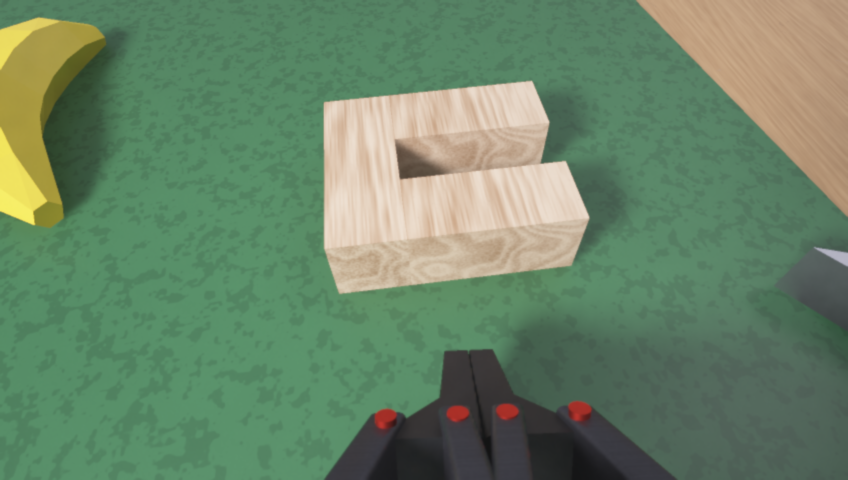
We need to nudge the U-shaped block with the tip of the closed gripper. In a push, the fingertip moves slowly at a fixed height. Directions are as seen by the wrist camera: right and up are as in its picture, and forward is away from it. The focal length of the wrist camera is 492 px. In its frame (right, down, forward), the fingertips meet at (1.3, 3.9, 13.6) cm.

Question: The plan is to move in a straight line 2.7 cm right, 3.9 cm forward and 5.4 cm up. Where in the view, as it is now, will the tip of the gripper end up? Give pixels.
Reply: (535, 198)

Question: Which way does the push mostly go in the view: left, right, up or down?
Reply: up

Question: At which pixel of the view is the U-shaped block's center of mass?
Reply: (433, 181)

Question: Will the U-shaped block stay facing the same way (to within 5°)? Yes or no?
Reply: No

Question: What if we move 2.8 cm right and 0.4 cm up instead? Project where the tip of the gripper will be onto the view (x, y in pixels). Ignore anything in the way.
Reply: (571, 368)

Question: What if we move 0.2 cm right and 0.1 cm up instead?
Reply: (476, 379)

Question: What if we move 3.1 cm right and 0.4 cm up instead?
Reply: (581, 366)

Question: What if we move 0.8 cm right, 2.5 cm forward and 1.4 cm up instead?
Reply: (488, 316)
